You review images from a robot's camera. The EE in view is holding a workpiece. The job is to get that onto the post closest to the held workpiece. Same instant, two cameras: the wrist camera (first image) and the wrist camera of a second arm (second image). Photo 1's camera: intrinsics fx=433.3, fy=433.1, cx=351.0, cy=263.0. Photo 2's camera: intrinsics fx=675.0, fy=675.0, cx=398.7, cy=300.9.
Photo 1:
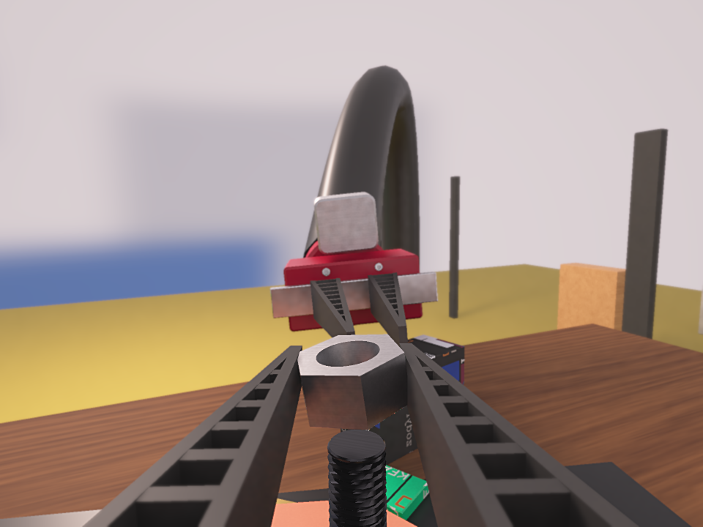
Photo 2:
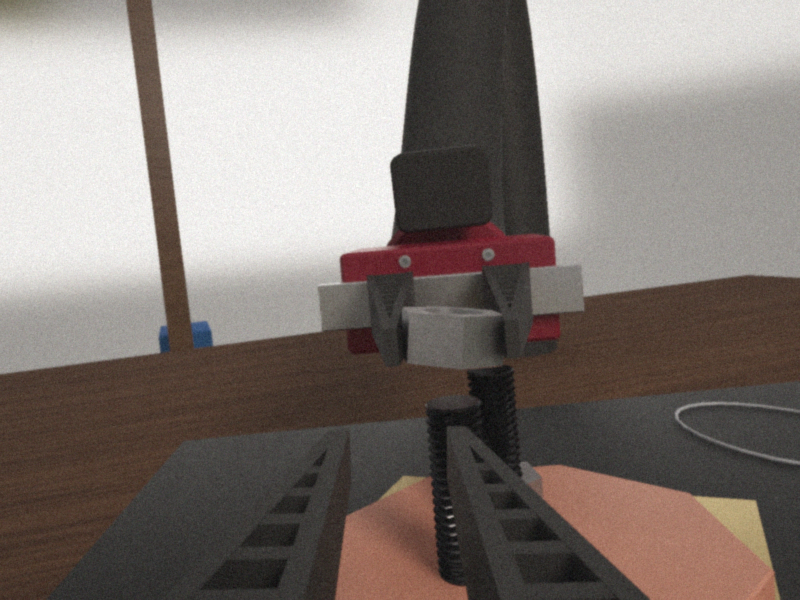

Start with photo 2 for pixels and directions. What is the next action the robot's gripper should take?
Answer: Swing the workpiece's rear end 7° to the left and 2° nearer to the camera, pivoting on its lower end. Then slide it straight on.
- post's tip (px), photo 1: (356, 443)
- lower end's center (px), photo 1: (355, 401)
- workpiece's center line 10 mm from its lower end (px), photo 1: (349, 366)
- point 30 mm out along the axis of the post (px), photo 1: (354, 333)
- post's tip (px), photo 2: (452, 402)
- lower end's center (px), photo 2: (449, 360)
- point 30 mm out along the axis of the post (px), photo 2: (444, 294)
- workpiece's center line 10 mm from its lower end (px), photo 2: (451, 324)
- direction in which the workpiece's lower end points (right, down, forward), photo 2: [-0.04, 1.00, 0.08]
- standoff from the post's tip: 11.6 mm
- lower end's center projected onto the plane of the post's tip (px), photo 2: (453, 402)
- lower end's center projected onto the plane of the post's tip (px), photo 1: (356, 443)
